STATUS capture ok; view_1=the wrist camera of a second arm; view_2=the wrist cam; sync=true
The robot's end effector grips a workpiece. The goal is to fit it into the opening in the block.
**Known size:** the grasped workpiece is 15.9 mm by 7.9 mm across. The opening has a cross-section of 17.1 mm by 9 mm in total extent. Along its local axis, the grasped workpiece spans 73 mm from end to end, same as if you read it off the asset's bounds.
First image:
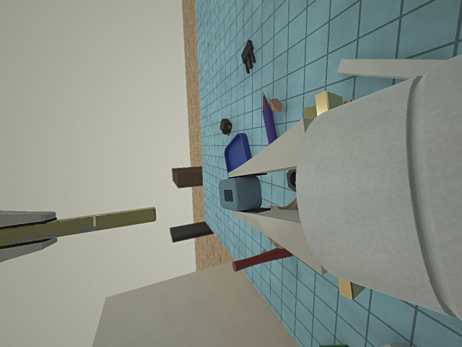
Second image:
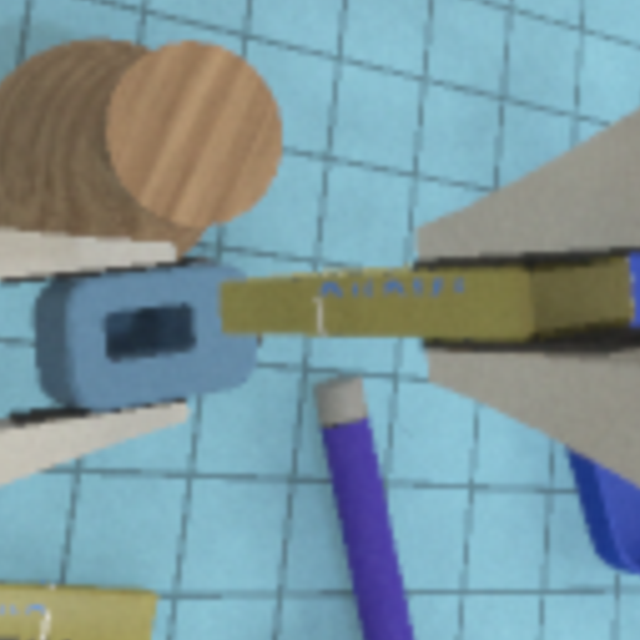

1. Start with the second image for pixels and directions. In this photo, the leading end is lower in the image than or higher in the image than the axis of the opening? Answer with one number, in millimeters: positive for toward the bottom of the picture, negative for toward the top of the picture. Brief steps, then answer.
Leading end at (265, 302), opening at (150, 332)
Gap along the axis ≈ 51.5 mm
Pushed straight in, it lands at (141, 303)
Its miss has a component of 28.2 px toward the top of the picture
Scale that way ≈ 5.55 px/mm
Offset = 28.2 / 5.55 = 5.1 mm
Answer: -5.1
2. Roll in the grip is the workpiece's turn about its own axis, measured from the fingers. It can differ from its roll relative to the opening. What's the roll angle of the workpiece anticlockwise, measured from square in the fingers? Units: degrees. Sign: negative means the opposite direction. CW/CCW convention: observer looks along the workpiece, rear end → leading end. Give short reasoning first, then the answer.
Across its leading end, its midline runs from (264, 283) to (267, 322)
Square in the fingers, that would run from (264, 283) to (267, 322)
So it's rolled about 0°
Answer: 0
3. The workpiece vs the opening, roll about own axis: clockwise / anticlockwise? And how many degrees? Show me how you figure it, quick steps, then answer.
Across its leading end, its midline runs from (264, 283) to (267, 322)
Matched to the opening, that would run from (264, 283) to (267, 322)
So it's rolled about 0°
Answer: 0°
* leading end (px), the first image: (155, 213)
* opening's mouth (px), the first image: (228, 195)
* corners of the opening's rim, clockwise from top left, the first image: (223, 189), (232, 189), (233, 202), (224, 201)
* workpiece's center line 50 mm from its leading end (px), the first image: (56, 228)
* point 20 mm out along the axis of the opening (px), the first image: (202, 199)
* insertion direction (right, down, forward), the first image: [0.92, -0.07, 0.39]
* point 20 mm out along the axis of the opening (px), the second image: (193, 333)
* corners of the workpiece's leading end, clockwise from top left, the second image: (221, 287), (305, 278), (308, 316), (224, 327)
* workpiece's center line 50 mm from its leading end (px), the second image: (455, 298)
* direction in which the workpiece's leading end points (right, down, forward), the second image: [-0.58, 0.13, 0.80]
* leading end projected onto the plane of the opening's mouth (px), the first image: (229, 202)
